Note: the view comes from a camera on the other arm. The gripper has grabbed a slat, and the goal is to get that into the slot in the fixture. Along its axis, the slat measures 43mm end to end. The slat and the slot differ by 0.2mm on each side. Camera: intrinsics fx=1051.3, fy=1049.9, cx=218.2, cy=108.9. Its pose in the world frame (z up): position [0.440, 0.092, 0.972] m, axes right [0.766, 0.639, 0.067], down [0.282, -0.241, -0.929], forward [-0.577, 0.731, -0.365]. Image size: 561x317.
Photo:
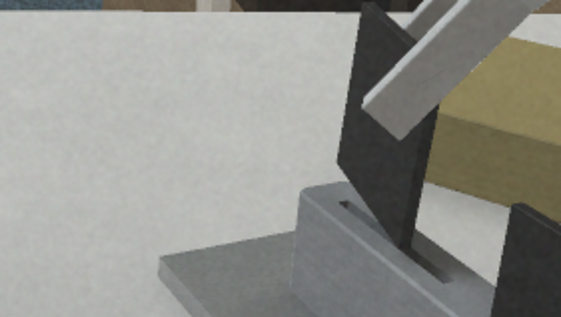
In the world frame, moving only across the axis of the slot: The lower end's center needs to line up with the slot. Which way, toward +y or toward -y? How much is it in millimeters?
4 mm -y
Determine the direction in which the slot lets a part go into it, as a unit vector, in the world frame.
[0.00, 0.00, -1.00]
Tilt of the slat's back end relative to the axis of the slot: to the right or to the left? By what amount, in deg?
2° right
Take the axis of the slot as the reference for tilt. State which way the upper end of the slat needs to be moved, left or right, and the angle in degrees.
Left, 2 degrees
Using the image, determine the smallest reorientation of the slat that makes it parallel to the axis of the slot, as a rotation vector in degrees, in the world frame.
[-1, -3, 0]
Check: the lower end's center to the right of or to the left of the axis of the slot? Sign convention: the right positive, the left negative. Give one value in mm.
-6
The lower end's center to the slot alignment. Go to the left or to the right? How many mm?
6 mm right
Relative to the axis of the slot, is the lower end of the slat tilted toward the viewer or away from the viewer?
Away
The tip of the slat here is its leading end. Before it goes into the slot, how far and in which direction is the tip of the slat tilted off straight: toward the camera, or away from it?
2° away from the camera
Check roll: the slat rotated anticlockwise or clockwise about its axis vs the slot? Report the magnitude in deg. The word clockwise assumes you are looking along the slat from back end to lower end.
13° clockwise
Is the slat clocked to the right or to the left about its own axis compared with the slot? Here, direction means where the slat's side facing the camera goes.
Left
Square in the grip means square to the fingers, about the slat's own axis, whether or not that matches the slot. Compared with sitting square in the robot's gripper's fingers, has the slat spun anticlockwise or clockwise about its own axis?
Anticlockwise
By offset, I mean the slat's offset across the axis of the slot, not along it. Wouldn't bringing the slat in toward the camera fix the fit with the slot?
Yes
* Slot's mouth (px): [392, 239]
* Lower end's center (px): [370, 203]
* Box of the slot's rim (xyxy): [337, 200, 455, 283]
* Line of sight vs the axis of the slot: 63°
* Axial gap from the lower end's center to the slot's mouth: 4 mm
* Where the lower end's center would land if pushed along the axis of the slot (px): [368, 219]
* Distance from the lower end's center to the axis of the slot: 10 mm
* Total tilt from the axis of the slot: 3°
